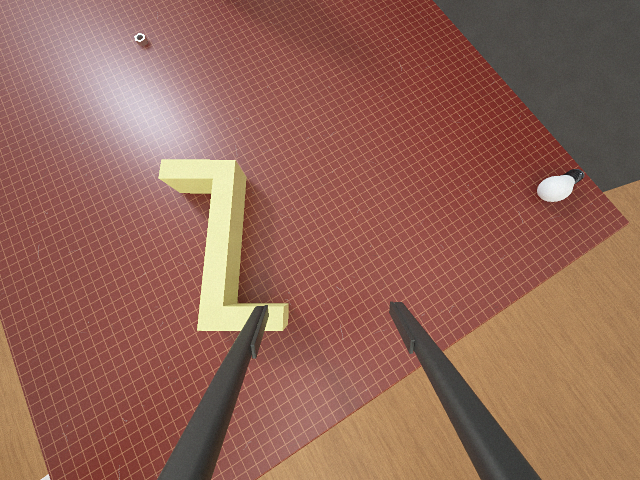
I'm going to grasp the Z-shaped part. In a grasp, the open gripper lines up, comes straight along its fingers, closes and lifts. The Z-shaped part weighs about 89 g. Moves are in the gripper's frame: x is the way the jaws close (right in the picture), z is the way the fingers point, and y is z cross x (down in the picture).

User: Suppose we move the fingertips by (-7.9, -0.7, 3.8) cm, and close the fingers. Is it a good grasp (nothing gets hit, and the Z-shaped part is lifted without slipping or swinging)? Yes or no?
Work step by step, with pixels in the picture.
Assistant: Open fingertips: (175, 276) and (274, 273)
Their height above the table: 1.3 cm
Way in: clear.
The fingers overlap it by 2.0 cm from their tips.
Width at the pads: 1.5 cm
Once gripped, the pads press on it head-on.
Weight: about 89 g
Center of mass: (225, 242)
The pads can hold that.
Answer: Yes

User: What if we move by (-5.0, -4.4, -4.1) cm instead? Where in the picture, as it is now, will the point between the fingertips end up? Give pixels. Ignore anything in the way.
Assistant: (212, 280)

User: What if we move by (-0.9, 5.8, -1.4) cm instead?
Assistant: (317, 397)
